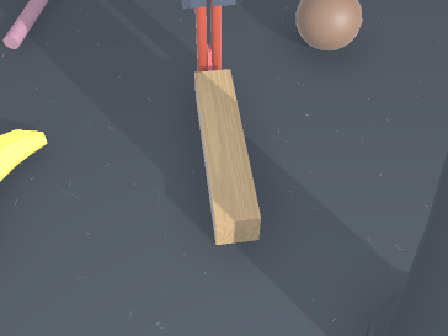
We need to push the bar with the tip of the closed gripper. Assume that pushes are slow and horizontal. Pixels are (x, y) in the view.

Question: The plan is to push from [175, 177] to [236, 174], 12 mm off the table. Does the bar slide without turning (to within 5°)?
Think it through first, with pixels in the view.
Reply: In the view, it goes mostly right.
The center of mass is at [223, 148].
The push's line passes below the center of mass.
Pushing right, below the center of mass, turns it counterclockwise.
Answer: No
